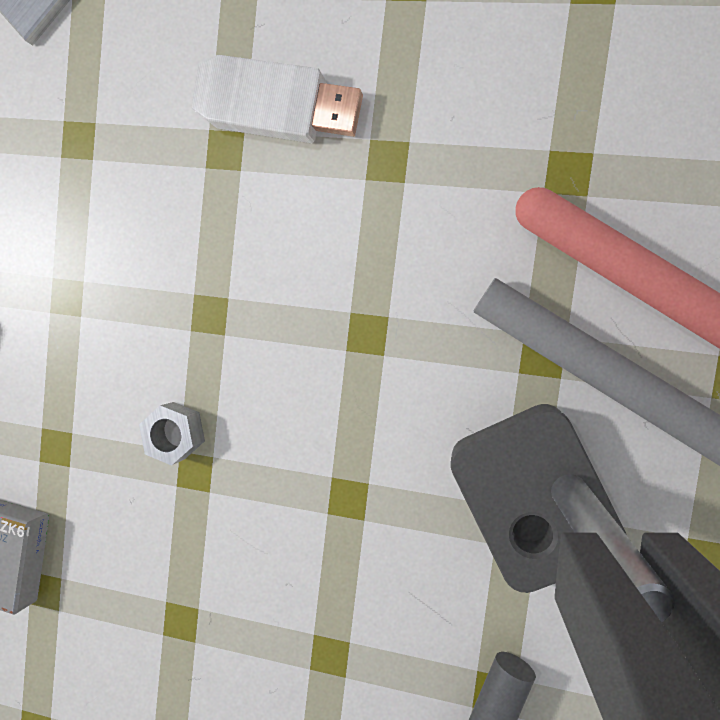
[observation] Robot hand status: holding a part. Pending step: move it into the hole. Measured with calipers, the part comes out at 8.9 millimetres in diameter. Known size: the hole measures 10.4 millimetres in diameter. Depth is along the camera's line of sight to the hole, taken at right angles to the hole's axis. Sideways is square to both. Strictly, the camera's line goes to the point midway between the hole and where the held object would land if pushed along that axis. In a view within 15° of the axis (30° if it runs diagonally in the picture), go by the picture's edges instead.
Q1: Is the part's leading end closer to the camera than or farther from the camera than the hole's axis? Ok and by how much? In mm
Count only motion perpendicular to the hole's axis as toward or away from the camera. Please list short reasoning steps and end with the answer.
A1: Leading end at [567, 488], hole at [533, 535]
Gap along the axis ≈ 1.0 mm
Pushed straight in, it lands at [566, 487]
Its miss has a component of 34.4 px closer to the camera
Scale that way ≈ 3.85 px/mm
Offset = 34.4 / 3.85 = 8.9 mm
Answer: 8.9 mm closer
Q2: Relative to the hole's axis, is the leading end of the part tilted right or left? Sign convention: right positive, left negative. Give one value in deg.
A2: -4
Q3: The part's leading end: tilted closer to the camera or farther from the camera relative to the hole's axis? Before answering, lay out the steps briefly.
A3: Leading end at [567, 488]
30 mm back along its center line: [614, 555]
If it were straight, that would be at [591, 529]
The difference has a component of 34.3 px farther from the camera
At about 4.87 px/mm, that's 34.3 / 4.87 = 7.0 mm
Its rear end leans asin(7.0 / 30) = 13° that way, so its leading end points closer to the camera
Answer: Closer
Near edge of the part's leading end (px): [562, 477]
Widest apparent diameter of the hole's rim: 41 px
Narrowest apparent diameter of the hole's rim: 38 px
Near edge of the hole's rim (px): [525, 517]
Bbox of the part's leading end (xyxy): [553, 476, 581, 501]
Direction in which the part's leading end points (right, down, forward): [0.02, -0.25, 0.97]
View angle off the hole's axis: 21°
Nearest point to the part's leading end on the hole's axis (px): [533, 537]
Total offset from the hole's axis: 15.6 mm
